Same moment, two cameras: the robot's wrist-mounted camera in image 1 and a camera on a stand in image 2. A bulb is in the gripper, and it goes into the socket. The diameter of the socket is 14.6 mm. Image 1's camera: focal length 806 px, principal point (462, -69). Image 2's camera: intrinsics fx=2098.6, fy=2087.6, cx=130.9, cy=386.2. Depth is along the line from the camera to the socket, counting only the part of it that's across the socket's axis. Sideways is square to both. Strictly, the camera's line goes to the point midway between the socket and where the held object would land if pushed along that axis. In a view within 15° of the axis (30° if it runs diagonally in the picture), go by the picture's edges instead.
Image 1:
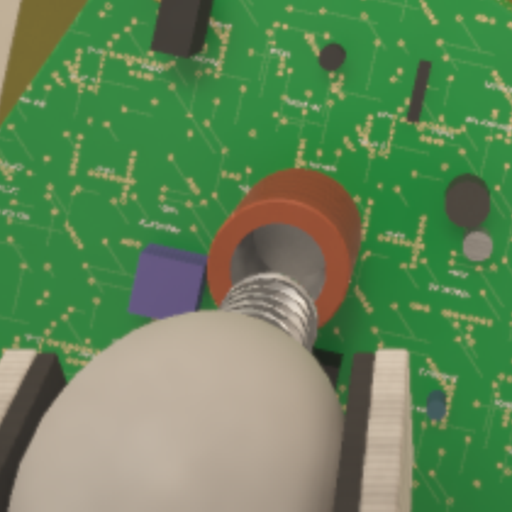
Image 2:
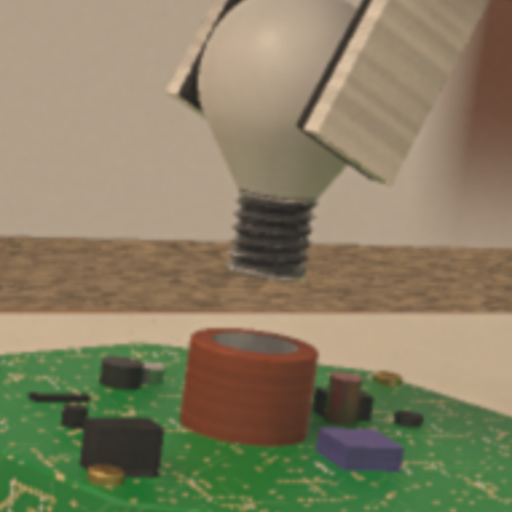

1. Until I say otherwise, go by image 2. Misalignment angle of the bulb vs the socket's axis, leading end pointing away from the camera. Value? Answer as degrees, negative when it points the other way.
-0.3
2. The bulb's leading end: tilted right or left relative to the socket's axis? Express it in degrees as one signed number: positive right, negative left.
-0.5
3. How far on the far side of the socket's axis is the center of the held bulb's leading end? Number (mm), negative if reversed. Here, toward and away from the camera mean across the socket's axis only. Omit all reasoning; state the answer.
2.1
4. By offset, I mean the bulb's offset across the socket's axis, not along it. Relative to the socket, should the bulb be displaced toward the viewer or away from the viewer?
Toward the viewer
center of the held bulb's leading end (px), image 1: (269, 319)
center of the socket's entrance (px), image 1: (277, 270)
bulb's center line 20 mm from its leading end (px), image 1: (226, 410)
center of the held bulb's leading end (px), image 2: (265, 273)
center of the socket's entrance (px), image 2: (254, 342)
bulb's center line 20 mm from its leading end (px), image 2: (283, 155)
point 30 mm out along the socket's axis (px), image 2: (279, 166)
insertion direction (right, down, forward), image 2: [-0.12, 0.96, 0.24]
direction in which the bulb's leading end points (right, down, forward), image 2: [-0.13, 0.96, 0.23]
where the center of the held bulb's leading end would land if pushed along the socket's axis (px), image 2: (256, 340)
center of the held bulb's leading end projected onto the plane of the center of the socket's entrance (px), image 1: (287, 280)
